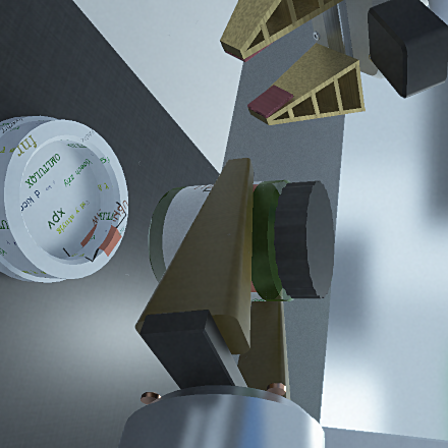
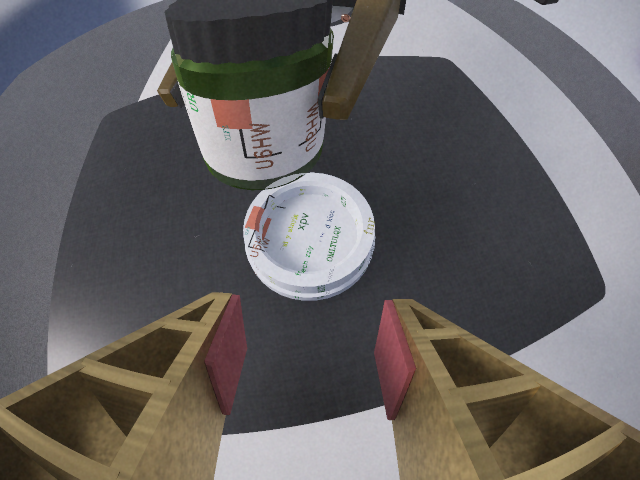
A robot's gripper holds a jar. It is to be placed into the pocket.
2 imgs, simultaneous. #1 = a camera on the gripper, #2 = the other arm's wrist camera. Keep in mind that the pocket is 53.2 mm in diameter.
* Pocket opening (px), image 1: (77, 200)
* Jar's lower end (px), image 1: (181, 243)
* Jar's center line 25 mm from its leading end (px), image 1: (232, 242)
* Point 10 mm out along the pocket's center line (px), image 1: (97, 200)
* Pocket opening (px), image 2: (308, 223)
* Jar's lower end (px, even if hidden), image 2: (262, 145)
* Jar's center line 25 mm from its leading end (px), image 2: (257, 98)
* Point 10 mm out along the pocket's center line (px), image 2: (307, 212)
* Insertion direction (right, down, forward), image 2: [0.01, 0.47, 0.88]
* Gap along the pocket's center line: 45.8 mm
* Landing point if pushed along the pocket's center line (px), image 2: (276, 206)
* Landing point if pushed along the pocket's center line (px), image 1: (92, 241)
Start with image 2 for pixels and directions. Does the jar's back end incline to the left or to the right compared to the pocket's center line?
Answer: Right
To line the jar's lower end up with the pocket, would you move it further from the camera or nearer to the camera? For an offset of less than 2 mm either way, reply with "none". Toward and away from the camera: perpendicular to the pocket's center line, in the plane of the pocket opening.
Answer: Nearer
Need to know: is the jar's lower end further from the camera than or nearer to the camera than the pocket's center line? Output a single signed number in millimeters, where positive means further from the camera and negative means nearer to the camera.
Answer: 13.8
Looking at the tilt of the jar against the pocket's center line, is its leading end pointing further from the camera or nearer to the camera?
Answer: Further
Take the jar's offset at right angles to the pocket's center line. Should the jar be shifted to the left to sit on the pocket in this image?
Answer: No
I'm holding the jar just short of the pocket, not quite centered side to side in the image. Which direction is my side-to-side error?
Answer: Leftward.
